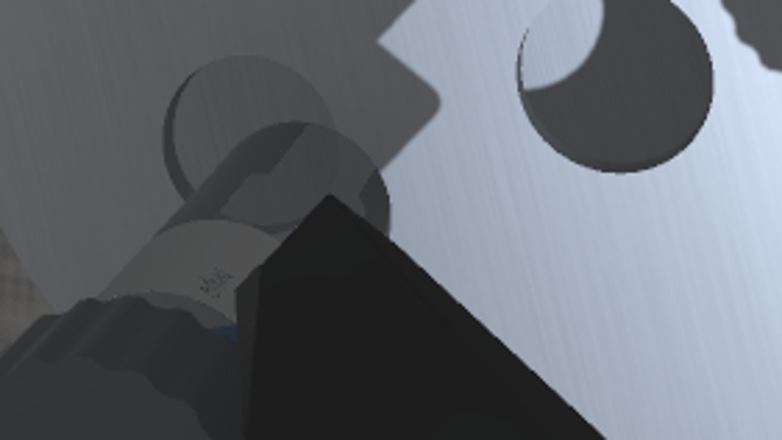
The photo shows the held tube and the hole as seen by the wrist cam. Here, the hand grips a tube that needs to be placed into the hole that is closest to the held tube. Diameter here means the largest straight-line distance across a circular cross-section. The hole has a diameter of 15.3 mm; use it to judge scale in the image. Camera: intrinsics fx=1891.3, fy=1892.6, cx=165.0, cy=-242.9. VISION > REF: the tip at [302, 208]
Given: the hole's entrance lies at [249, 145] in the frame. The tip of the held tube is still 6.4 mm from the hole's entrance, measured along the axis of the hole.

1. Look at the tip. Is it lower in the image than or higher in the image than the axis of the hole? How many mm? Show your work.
Tip at [302, 208], hole at [249, 145]
Gap along the axis ≈ 6.4 mm
Pushed straight in, it lands at [319, 188]
Its miss has a component of 37.5 px toward the bottom of the picture
Scale that way ≈ 11.91 px/mm
Offset = 37.5 / 11.91 = 3.1 mm
Answer: 3.1 mm lower
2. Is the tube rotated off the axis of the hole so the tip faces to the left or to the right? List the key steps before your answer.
Tip at [302, 208]
30 mm back along its center line: [219, 331]
If it were straight, that would be at [200, 330]
The difference has a component of 18.9 px to the right
At about 15.05 px/mm, that's 18.9 / 15.05 = 1.3 mm
Its tail end leans asin(1.3 / 30) = 2° that way, so its tip points to the left
Answer: Left
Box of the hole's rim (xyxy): [162, 55, 338, 236]
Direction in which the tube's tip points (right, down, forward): [0.25, -0.03, 0.97]
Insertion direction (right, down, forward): [0.29, -0.03, 0.96]
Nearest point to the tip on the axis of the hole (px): [229, 163]
